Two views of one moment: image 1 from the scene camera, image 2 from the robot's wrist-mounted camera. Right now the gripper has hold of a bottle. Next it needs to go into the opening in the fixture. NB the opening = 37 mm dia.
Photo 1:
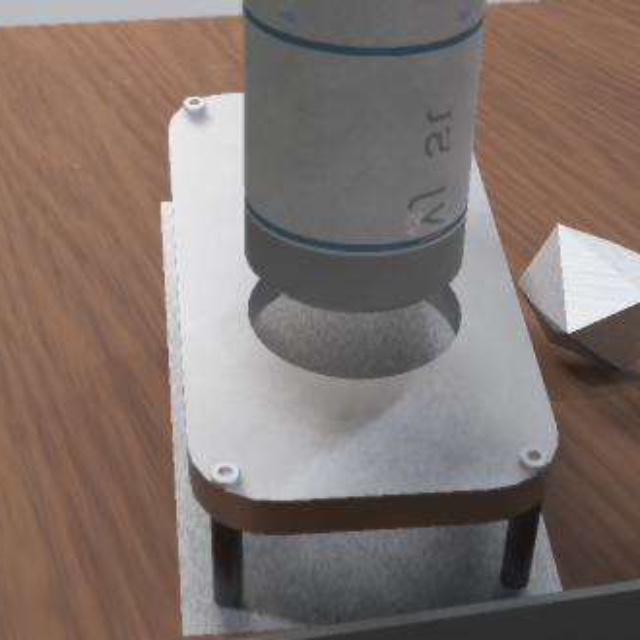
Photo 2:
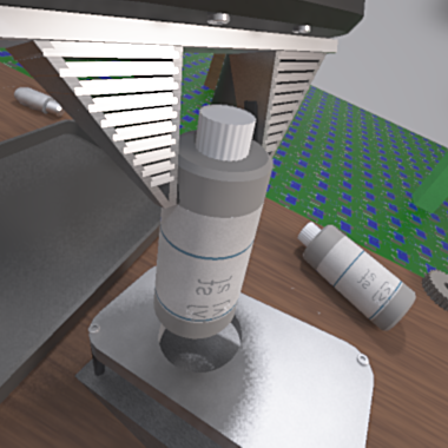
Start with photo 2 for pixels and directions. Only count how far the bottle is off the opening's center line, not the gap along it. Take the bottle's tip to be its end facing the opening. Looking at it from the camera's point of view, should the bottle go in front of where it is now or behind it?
front
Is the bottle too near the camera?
No
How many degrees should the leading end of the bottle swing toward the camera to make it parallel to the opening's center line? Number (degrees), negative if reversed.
3.8
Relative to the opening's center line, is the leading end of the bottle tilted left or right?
left
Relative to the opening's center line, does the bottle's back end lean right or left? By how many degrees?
5.1° right
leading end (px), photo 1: (353, 262)
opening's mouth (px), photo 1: (354, 309)
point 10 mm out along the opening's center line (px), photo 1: (357, 262)
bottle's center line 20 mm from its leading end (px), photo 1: (358, 151)
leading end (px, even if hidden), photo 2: (195, 303)
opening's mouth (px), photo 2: (200, 331)
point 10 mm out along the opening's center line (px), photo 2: (201, 315)
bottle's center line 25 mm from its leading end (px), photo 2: (202, 261)
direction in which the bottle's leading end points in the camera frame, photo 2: [-0.18, 0.87, 0.45]
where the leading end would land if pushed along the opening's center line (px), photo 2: (194, 325)
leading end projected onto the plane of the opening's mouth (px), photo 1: (350, 326)
